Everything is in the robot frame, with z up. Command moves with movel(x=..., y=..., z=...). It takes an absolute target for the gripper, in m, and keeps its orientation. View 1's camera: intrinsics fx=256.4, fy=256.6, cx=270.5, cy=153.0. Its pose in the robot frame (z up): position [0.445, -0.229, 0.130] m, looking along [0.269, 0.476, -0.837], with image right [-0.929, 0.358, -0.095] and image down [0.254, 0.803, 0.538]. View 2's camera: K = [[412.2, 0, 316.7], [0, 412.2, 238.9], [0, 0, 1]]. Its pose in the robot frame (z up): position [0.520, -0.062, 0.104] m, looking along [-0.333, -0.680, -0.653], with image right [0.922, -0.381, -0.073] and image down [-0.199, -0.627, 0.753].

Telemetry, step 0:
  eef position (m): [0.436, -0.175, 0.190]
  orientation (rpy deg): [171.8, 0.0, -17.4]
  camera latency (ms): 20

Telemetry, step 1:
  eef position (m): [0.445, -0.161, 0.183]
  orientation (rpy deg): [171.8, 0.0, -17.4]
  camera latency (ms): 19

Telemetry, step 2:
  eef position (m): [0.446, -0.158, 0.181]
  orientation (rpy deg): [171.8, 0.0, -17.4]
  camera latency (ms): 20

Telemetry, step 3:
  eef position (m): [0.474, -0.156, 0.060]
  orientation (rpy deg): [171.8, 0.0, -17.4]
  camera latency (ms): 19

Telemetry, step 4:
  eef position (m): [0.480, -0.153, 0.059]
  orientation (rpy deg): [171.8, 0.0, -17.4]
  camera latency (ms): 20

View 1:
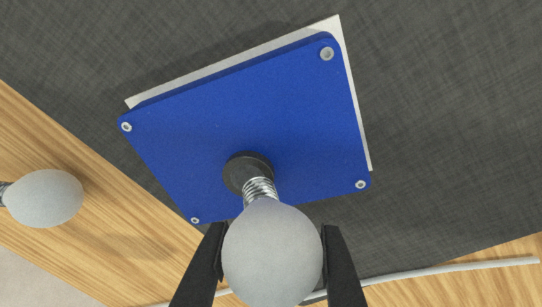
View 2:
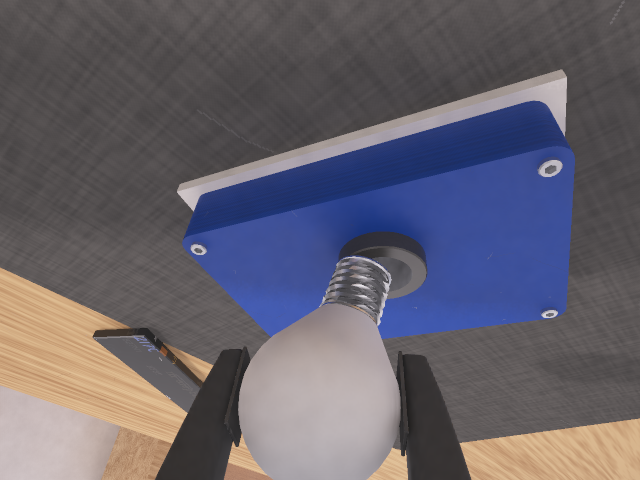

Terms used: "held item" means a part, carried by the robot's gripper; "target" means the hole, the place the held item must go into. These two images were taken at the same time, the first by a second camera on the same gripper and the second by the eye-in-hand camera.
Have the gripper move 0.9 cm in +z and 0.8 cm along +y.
movel(x=0.480, y=-0.145, z=0.068)

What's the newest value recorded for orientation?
[171.8, 0.0, -17.4]

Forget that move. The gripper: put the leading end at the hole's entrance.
movel(x=0.484, y=-0.159, z=0.057)
